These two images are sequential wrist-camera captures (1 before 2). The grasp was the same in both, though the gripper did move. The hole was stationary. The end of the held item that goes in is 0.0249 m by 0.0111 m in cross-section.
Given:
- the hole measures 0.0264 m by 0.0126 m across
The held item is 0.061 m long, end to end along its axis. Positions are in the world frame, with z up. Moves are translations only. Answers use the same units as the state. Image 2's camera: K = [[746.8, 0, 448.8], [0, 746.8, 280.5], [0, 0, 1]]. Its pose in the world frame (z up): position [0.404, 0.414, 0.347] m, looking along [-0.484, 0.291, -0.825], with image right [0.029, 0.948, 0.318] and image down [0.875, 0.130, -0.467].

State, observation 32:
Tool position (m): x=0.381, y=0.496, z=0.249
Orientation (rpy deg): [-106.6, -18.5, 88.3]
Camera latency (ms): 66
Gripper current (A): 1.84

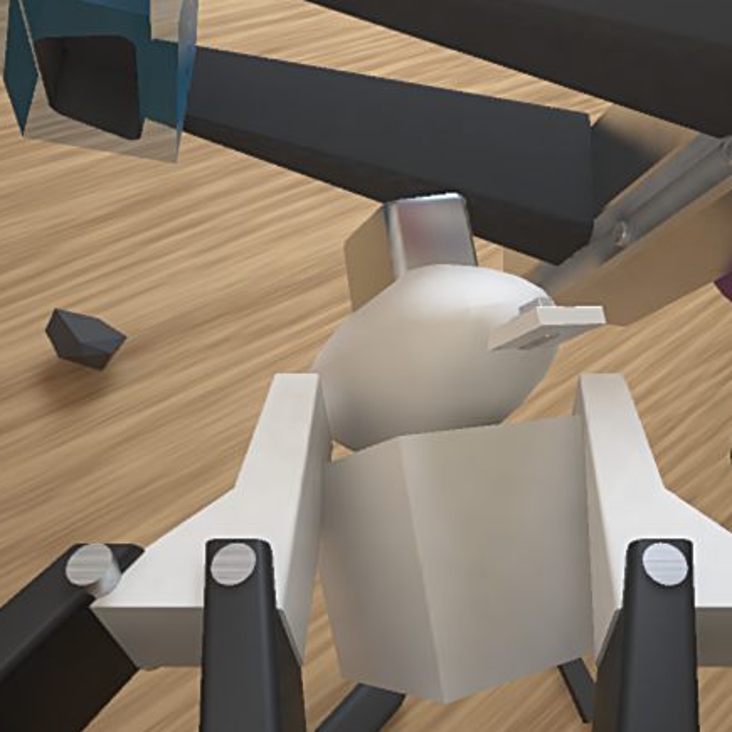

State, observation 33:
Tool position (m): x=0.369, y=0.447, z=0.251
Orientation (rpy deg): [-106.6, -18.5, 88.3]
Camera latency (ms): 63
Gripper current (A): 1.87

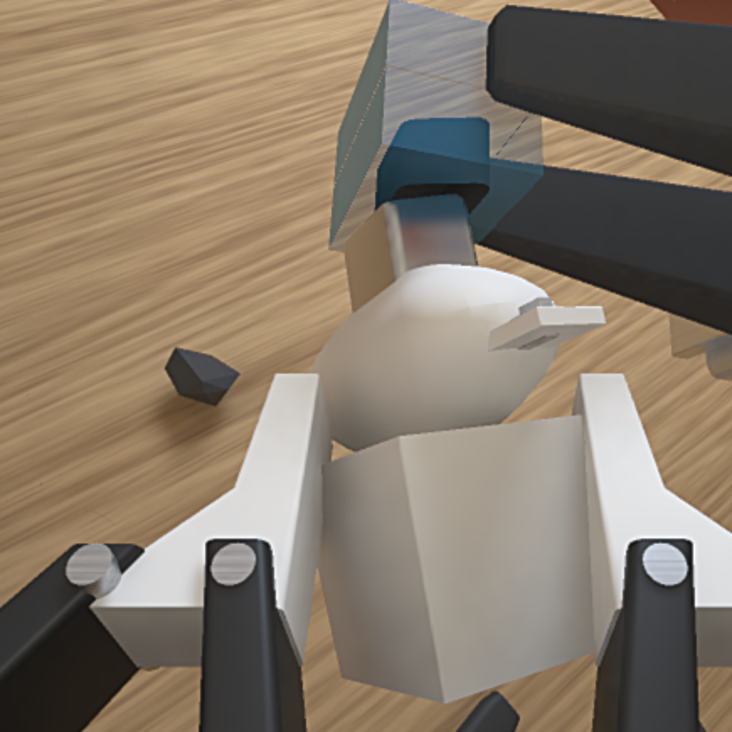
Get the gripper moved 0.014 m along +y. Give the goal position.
x=0.369, y=0.461, z=0.251
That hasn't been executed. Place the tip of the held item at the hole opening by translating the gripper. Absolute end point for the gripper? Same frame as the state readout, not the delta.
x=0.367, y=0.452, z=0.251
